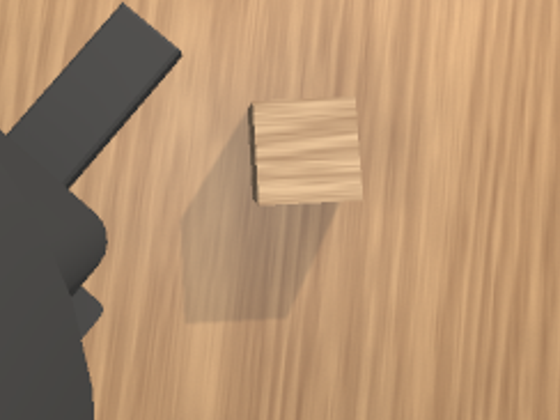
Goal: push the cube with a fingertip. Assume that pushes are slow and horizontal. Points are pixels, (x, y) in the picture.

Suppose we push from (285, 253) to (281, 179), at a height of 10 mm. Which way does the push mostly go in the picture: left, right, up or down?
up

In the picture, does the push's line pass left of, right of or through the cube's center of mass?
Left of it

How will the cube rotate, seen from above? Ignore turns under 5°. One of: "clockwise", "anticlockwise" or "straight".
clockwise
